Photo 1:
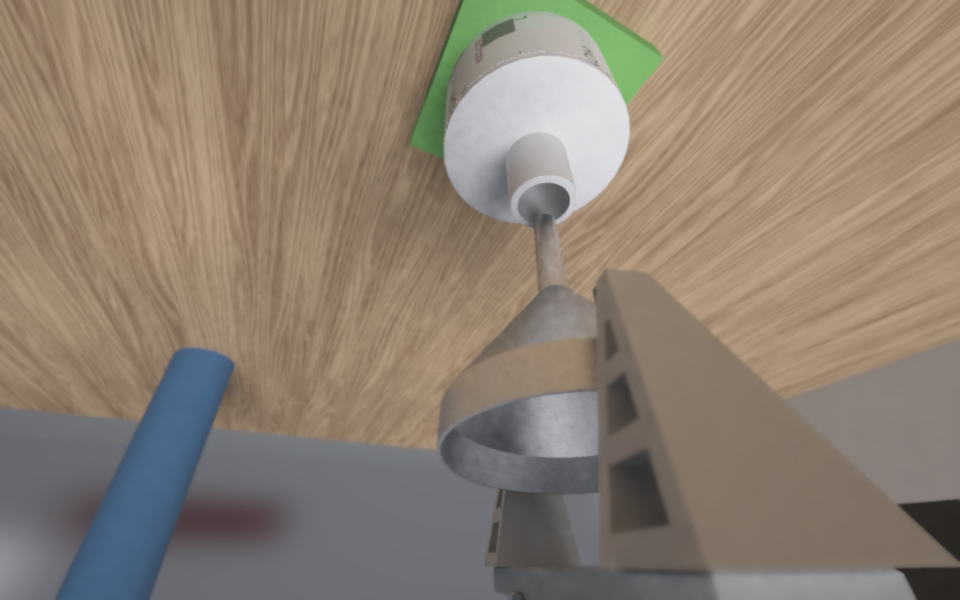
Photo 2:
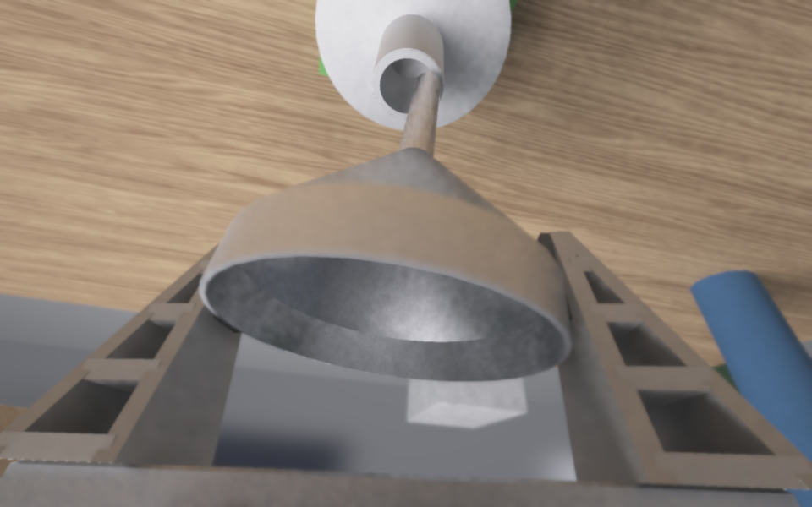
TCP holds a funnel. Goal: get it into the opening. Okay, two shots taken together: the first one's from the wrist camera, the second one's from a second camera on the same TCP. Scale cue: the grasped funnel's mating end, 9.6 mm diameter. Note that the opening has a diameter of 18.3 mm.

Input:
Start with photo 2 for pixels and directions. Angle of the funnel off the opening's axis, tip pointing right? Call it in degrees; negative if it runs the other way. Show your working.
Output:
Tip at (428, 84)
50 mm back along its center line: (406, 206)
If it were straight, that would be at (423, 199)
The difference has a component of 16.1 px left
At about 4.33 px/mm, that's 16.1 / 4.33 = 3.7 mm
Its tail end leans asin(3.7 / 50) = 4° that way, so its tip points right
=> 4
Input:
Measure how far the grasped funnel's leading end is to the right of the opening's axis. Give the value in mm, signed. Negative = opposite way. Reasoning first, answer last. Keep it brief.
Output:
Tip at (428, 84), opening at (407, 87)
Gap along the axis ≈ 1.8 mm
Pushed straight in, it lands at (428, 81)
Its miss has a component of 20.0 px right
Scale that way ≈ 3.12 px/mm
Offset = 20.0 / 3.12 = 6.4 mm
=> 6.4
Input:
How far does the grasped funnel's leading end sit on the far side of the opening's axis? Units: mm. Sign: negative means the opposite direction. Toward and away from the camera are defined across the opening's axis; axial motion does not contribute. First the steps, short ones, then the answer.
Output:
Photo 2: tip at (428, 84), opening at (407, 87)
Photo 1: tip at (544, 222), opening at (543, 204)
Let g be the gap along the axis, d the offset away from photo 2's camera, and s the offset to the right in photo 2
s ≈ 6.4 mm
In photo 2 it looks -1.8 mm out along the axis: 0.48 g + 0.88 d - 0.05 s = -1.8
In photo 1 it looks 6.4 mm out along the axis: 0.66 g - 0.38 d + 0.65 s = 6.4
Solving: g = 1.8 mm, d = -2.7 mm
=> -2.7
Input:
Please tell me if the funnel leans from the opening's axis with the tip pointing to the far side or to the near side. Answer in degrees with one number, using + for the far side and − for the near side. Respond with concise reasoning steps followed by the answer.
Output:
If it were straight, the funnel would be seen about 28° from end-on
It's seen about 31° from end-on
Its tail end leans 31 - 28 = 3° to the far side, so its tip points to the near side
=> -3
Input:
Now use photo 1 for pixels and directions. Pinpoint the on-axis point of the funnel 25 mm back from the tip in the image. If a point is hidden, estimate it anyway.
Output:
(551, 271)
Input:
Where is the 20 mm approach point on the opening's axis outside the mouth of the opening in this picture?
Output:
(551, 246)
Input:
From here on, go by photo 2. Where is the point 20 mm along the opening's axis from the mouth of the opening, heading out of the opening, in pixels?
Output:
(403, 124)
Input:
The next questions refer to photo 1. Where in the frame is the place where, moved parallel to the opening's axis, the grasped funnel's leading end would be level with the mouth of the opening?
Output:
(543, 219)
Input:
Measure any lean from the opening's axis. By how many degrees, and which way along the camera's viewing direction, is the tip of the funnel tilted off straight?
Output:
5° away from the camera
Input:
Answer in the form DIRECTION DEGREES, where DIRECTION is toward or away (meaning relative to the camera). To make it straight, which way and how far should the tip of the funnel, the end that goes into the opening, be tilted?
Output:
toward 5
